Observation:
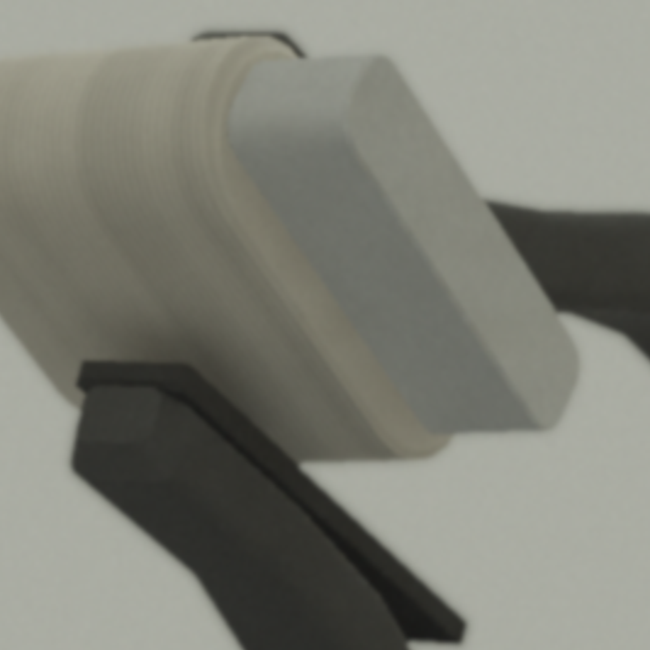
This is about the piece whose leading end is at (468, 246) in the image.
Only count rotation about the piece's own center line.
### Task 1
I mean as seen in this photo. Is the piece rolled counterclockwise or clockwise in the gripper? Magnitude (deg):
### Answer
15° clockwise
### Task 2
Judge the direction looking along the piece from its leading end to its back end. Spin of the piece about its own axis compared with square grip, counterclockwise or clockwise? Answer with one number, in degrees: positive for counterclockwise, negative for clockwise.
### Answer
-15
